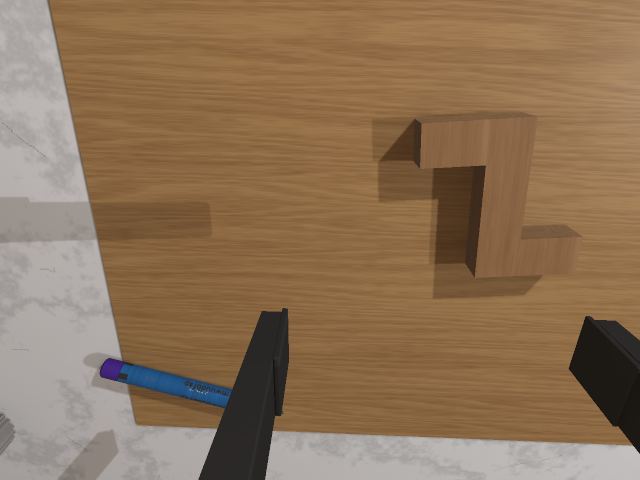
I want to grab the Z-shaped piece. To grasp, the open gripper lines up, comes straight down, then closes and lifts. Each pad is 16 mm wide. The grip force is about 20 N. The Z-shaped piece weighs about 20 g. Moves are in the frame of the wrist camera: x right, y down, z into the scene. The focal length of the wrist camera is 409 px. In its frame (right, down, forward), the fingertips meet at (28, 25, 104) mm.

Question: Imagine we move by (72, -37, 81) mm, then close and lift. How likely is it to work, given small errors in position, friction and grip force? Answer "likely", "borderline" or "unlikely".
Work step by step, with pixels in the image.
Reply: Open fingertips: (461, 211) and (624, 215)
Their height above the table: 5 mm
Way in: clear.
The fingers overlap it by 10 mm from their tips.
Width at the pads: 45 mm
Once gripped, the pads press on it head-on.
Weight: about 20 g
Center of mass: (497, 198), 11 mm horizontally from the middle of where it's gripped
The pads can hold that.
Answer: likely
